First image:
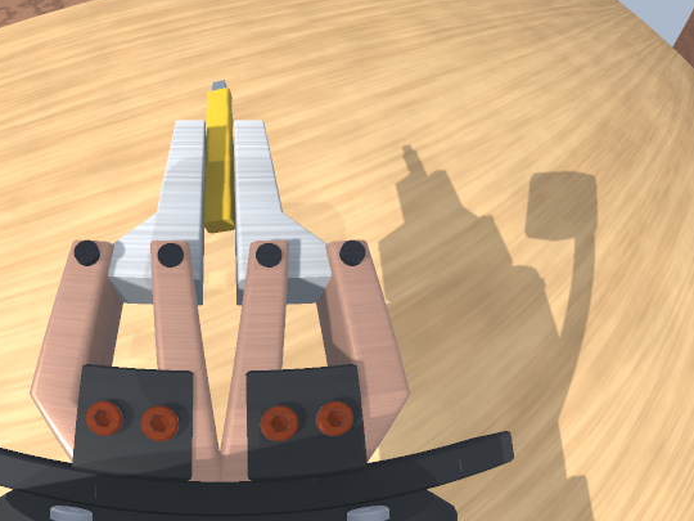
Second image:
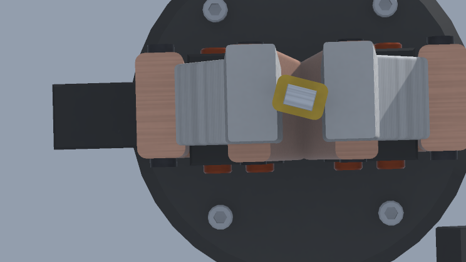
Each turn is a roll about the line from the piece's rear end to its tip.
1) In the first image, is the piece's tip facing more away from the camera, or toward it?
Away

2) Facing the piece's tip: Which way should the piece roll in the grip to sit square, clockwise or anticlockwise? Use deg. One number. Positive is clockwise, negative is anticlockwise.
-16

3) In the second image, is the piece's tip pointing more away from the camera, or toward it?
Toward
